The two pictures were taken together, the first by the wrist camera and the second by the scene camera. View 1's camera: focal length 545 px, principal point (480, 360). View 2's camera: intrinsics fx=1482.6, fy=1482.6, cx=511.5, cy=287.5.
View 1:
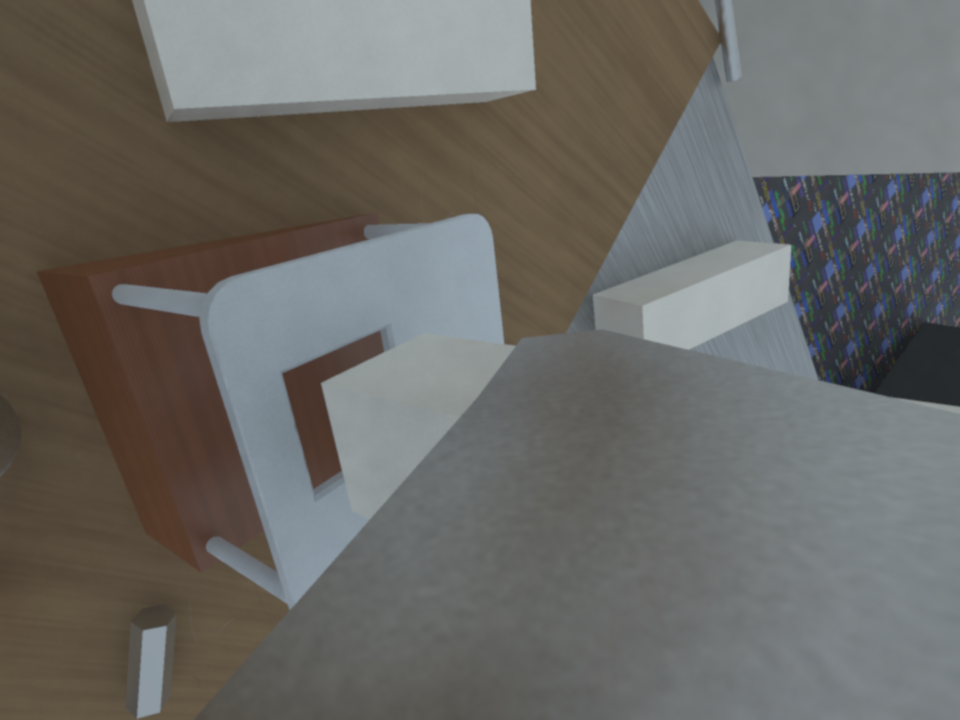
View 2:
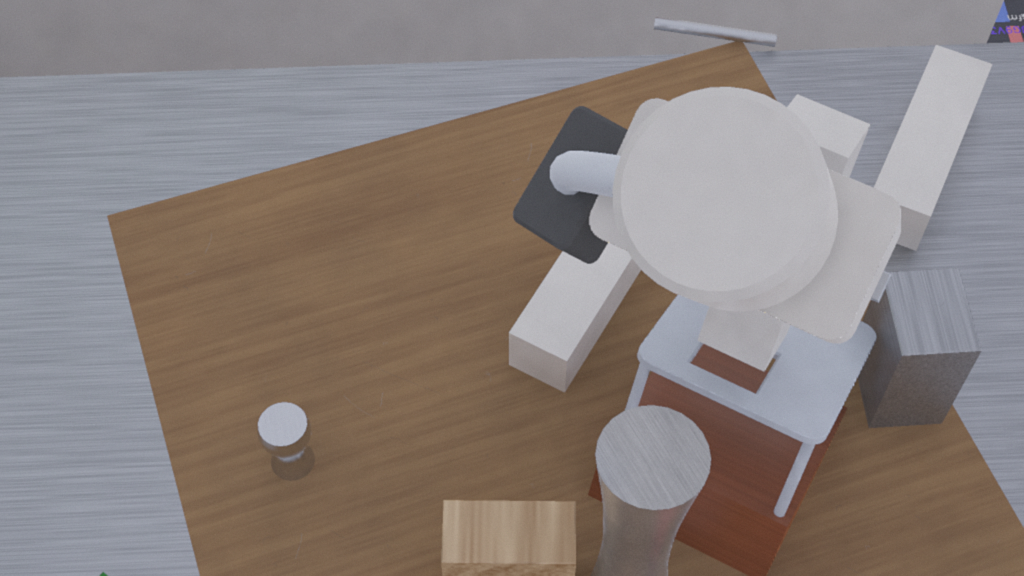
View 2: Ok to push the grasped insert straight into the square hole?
Yes. It's lined up and straight, so guide it straight in.
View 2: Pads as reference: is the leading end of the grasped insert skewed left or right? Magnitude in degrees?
0°
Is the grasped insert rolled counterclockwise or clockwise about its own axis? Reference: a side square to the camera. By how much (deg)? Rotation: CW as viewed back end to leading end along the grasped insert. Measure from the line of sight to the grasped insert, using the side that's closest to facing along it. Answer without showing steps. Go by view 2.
7° clockwise
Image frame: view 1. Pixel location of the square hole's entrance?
(354, 408)
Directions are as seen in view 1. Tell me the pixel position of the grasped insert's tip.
(389, 418)
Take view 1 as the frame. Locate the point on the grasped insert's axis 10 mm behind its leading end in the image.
(421, 426)
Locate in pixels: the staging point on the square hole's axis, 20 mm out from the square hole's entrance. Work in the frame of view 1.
(413, 424)
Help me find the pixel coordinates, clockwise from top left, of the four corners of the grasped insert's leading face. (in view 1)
(321, 383), (423, 333), (441, 444), (351, 511)
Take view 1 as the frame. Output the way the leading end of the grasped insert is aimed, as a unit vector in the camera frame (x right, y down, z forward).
[-0.80, -0.13, 0.58]
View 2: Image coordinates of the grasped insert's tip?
(742, 337)
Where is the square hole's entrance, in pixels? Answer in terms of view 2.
(734, 357)
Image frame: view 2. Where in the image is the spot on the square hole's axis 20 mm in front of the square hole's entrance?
(747, 323)
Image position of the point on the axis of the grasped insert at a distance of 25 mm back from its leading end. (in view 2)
(759, 293)
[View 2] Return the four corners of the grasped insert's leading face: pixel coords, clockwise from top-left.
(722, 304), (786, 333), (764, 371), (697, 340)
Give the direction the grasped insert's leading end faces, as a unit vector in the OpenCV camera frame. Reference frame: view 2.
[-0.18, 0.77, 0.61]
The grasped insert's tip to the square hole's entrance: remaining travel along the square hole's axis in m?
0.0122 m
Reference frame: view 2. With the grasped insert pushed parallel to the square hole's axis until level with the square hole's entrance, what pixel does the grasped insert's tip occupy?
(734, 357)
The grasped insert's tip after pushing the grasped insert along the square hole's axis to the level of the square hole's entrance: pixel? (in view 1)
(354, 408)
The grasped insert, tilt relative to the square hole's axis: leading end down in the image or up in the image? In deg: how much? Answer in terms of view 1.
0°
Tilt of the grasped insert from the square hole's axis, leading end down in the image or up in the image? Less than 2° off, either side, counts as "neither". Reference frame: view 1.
neither
